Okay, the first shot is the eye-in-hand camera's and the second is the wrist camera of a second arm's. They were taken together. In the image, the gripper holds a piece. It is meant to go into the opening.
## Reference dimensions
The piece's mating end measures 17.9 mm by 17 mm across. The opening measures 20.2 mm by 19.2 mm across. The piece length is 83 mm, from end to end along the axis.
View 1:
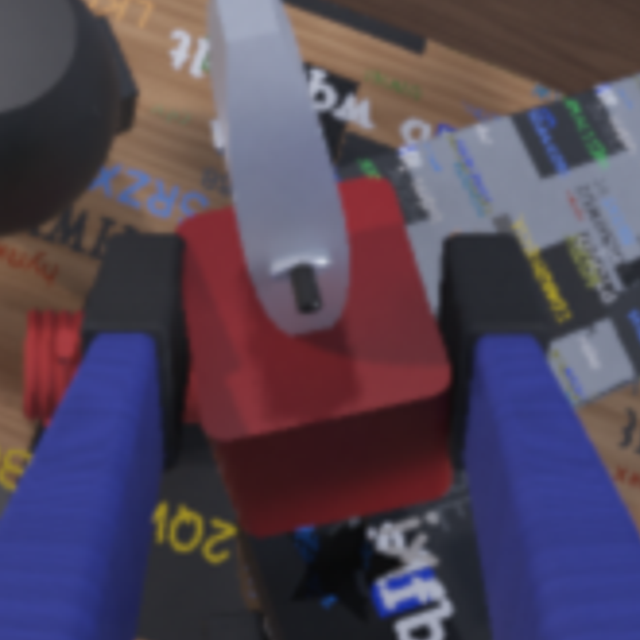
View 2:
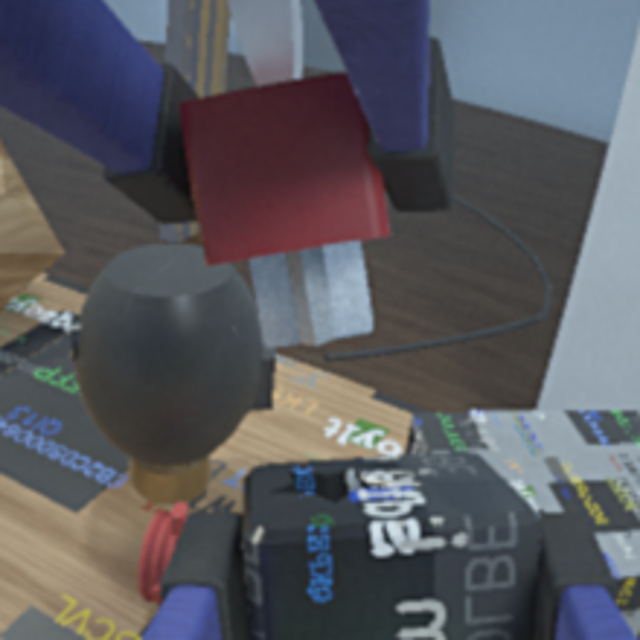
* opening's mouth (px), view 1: (343, 563)
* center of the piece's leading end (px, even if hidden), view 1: (336, 463)
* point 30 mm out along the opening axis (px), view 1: (351, 470)
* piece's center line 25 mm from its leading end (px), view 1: (317, 369)
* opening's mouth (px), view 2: (329, 482)
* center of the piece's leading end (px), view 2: (320, 337)
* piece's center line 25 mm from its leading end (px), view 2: (295, 188)
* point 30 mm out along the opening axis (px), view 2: (322, 300)
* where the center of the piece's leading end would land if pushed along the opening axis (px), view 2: (325, 473)
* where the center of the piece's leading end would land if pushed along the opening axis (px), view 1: (331, 536)

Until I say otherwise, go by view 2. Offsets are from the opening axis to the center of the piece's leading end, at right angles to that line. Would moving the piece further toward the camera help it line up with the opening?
Yes

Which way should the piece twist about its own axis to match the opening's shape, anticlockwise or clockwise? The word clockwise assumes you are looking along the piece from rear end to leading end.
anticlockwise

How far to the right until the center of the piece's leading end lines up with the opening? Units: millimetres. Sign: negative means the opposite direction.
1

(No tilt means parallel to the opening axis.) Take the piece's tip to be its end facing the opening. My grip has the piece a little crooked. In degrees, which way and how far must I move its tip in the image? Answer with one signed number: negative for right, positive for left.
7°

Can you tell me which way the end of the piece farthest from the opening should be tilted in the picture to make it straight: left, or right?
Right
